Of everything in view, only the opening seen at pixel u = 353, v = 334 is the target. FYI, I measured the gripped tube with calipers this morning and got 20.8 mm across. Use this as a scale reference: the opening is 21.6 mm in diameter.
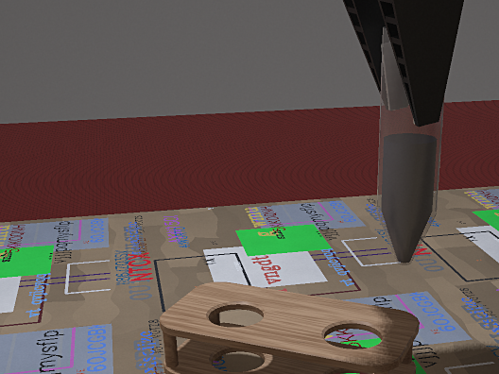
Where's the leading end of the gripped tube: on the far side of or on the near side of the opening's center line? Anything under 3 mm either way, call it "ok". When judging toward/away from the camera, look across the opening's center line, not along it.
Far side
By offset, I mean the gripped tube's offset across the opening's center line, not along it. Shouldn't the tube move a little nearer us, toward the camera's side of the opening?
Yes
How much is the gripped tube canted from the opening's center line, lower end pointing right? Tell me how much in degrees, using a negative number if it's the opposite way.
+1
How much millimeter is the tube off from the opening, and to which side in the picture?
17.2 mm to the right
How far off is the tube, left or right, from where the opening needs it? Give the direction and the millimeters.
17.2 mm right
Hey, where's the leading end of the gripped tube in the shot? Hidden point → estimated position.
[403, 262]
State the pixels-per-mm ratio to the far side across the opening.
1.2
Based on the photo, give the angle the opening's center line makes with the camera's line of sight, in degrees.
63
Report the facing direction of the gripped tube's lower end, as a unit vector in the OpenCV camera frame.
[0.01, 0.90, 0.43]
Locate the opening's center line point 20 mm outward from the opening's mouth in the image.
[354, 284]
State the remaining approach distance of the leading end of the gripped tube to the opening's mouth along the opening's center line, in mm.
26.5 mm
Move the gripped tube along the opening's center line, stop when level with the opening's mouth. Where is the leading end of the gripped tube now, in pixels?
[399, 328]
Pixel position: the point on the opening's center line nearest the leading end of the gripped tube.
[355, 267]
